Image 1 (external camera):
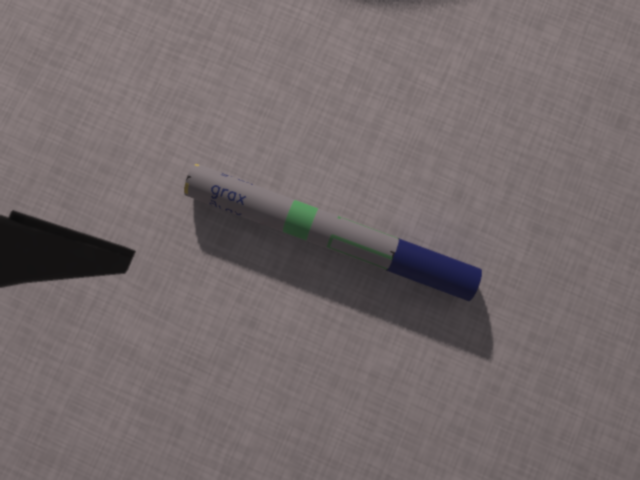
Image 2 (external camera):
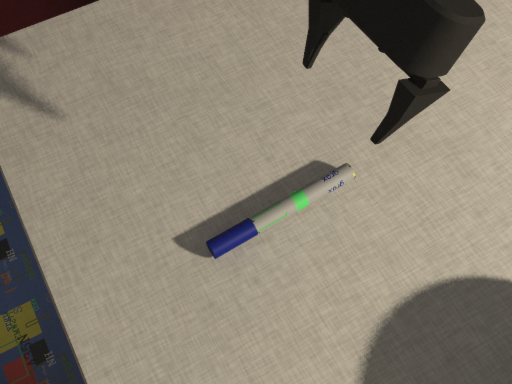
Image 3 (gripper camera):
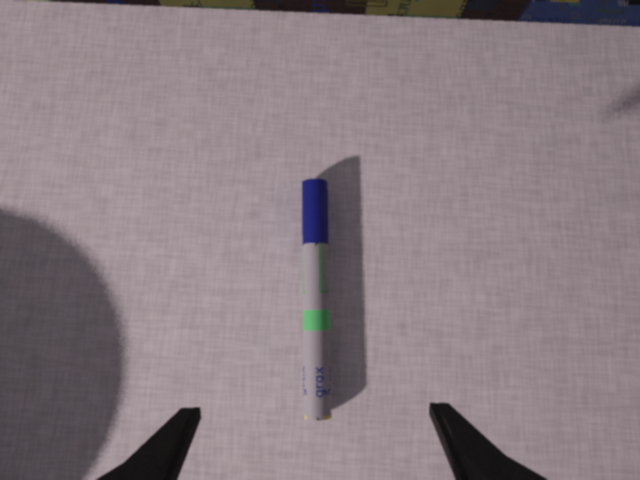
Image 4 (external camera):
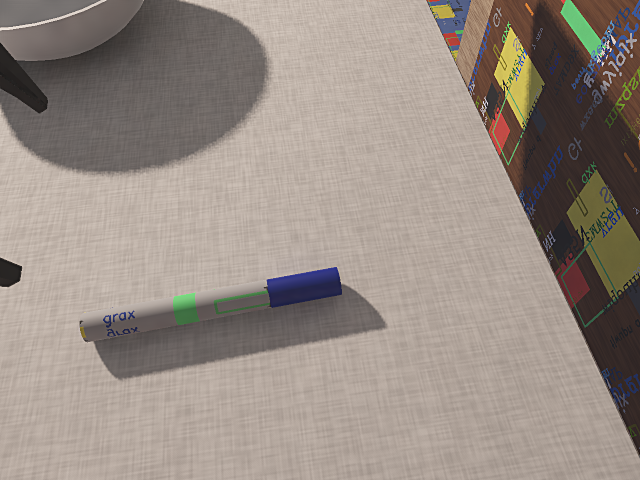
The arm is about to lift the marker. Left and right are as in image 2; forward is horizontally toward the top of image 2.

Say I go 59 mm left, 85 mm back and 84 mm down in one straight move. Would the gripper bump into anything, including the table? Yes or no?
No
